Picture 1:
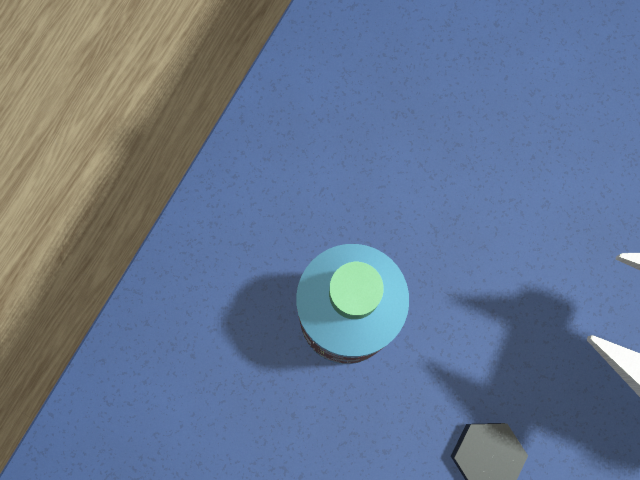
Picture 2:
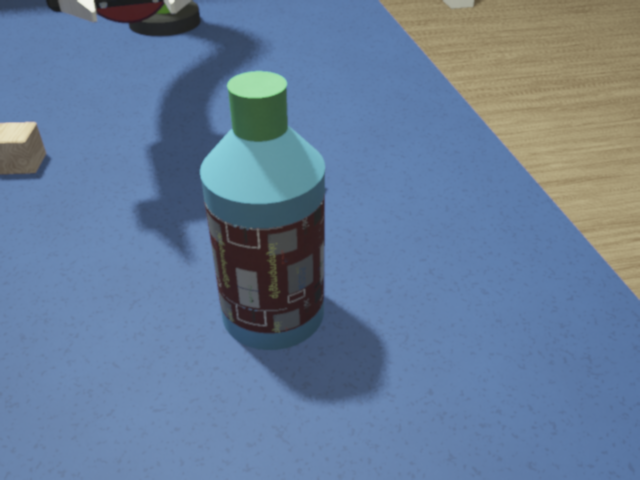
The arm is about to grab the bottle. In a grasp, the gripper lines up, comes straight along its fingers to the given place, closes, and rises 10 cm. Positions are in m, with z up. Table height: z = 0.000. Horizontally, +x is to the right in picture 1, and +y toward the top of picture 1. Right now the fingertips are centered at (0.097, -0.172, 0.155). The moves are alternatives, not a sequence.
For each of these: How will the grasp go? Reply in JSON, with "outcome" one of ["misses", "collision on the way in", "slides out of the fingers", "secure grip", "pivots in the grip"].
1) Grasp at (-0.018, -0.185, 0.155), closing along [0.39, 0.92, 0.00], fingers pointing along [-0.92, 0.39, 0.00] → {"outcome": "misses"}
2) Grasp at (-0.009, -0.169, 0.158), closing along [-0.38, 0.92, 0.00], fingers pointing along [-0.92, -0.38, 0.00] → {"outcome": "misses"}
